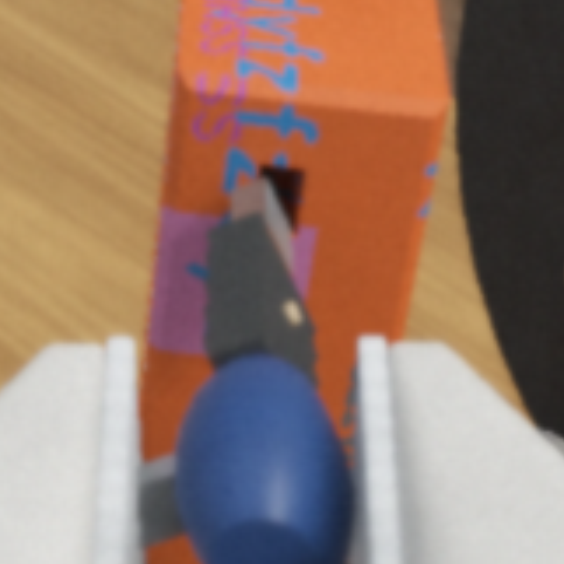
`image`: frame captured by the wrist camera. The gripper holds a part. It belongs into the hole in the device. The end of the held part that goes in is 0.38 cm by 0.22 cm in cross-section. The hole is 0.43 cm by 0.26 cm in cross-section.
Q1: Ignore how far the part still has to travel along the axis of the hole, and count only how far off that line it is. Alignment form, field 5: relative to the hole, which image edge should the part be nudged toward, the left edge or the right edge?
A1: Right edge
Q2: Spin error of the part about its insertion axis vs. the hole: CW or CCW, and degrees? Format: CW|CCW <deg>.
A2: CCW 30
